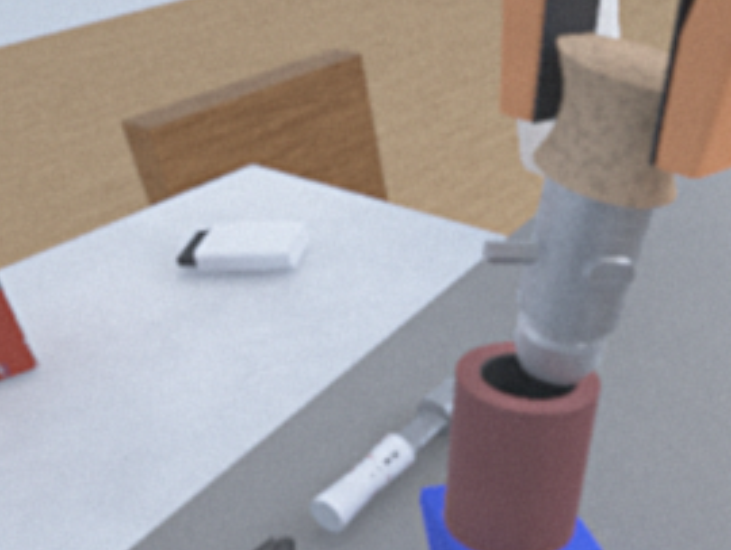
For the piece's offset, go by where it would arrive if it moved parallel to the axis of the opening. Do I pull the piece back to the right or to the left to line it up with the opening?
left
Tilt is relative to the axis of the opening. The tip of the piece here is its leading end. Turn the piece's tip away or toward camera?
toward
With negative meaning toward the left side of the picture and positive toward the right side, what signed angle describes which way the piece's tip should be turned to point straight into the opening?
+6°
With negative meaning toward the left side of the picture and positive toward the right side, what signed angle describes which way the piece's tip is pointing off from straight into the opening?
-6°
